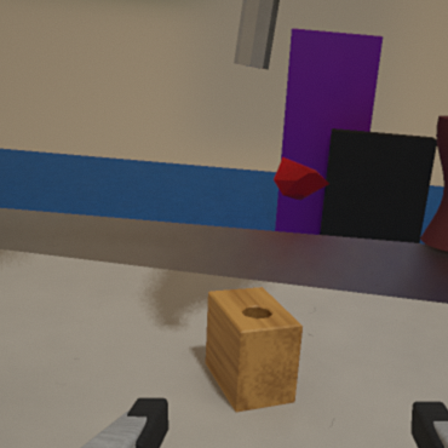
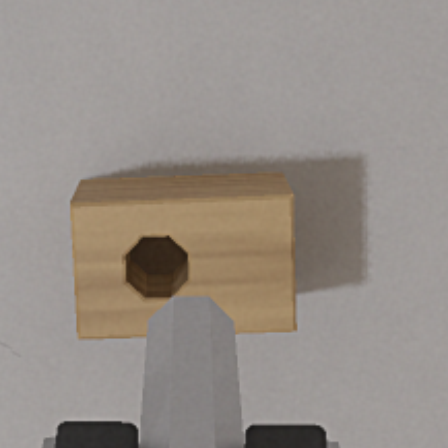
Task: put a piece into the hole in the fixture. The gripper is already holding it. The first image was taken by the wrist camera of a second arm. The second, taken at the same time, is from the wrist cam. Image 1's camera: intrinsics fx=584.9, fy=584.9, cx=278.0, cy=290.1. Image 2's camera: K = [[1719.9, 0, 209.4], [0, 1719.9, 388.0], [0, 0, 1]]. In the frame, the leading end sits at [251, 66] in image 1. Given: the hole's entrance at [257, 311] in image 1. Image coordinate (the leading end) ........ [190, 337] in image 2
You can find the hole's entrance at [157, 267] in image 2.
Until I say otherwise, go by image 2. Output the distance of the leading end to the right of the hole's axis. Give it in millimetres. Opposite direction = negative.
+5.0

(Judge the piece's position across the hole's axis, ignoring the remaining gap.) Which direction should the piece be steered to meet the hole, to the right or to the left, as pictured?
It should be steered to the left.

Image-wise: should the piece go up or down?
Down

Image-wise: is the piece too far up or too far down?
Too far up

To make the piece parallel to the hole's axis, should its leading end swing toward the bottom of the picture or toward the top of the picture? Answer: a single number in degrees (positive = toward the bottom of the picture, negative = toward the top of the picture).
+6
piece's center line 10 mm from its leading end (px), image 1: [256, 31]
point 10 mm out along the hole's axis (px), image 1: [259, 285]
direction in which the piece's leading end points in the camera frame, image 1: [-0.18, 0.93, 0.33]
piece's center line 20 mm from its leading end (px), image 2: [190, 396]
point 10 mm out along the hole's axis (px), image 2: [156, 278]
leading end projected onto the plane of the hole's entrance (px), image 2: [187, 231]
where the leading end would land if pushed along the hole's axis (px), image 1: [236, 307]
